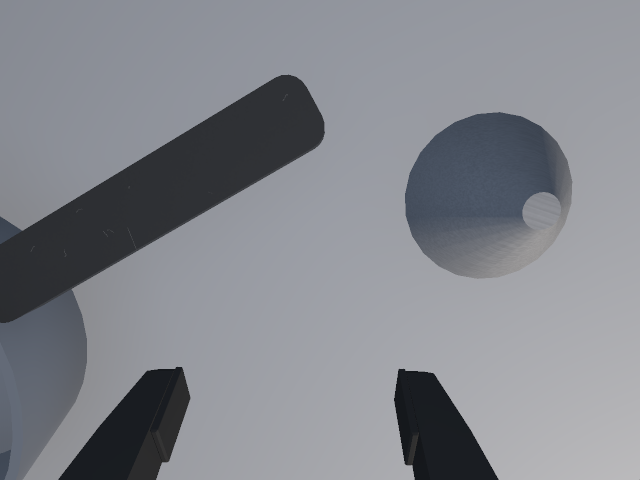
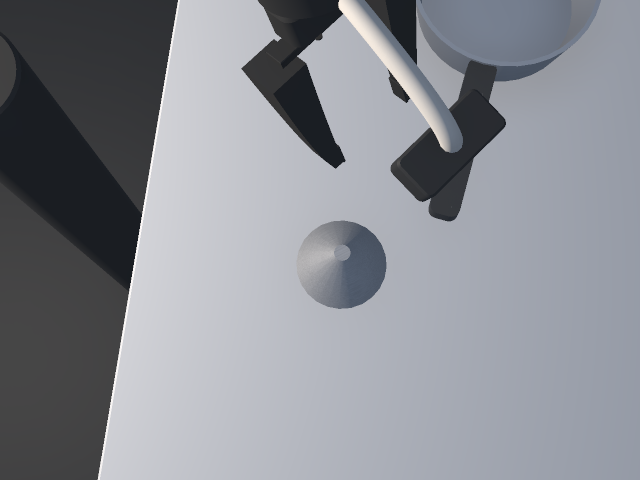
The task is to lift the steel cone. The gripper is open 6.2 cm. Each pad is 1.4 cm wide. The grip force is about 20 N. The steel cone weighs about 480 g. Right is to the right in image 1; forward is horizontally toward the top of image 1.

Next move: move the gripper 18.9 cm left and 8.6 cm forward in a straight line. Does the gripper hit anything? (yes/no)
no
